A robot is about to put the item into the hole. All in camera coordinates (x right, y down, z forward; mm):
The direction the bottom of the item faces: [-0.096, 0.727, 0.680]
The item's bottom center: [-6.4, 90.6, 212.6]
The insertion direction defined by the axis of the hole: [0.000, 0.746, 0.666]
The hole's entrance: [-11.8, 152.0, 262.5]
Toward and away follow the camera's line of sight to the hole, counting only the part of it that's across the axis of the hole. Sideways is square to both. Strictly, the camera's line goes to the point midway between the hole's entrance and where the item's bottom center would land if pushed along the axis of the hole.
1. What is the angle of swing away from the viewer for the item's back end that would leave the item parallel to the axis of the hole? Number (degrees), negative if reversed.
2
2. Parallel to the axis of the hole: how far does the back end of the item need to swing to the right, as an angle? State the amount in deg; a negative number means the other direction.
-5
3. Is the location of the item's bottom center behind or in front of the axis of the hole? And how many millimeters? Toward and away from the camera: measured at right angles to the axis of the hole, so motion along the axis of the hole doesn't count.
behind, 3.1 mm
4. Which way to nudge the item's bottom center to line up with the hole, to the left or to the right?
left
